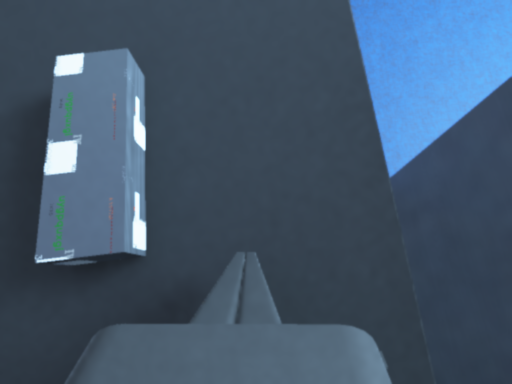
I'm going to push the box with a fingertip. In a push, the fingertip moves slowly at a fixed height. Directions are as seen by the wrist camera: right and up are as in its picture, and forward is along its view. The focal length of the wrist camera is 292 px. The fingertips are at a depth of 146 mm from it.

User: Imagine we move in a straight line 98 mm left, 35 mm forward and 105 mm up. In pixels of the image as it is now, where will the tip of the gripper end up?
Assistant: (90, 79)

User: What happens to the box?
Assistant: It slides, and turns counterclockwise by about 15° (seen from above).

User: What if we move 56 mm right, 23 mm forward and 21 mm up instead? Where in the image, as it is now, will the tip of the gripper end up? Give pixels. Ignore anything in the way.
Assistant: (344, 216)

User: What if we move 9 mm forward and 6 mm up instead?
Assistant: (246, 246)
